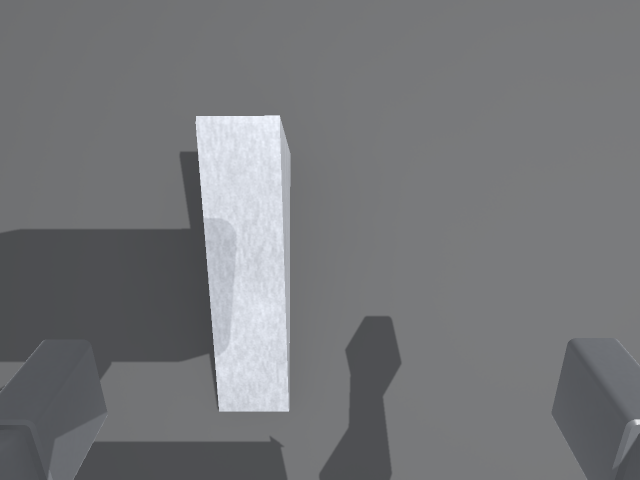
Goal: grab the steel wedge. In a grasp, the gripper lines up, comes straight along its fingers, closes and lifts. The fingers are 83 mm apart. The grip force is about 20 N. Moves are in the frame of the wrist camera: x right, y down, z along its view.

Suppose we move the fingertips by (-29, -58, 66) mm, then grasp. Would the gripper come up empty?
No

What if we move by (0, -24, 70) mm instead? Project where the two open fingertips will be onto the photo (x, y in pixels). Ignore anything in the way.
(194, 245) and (455, 243)
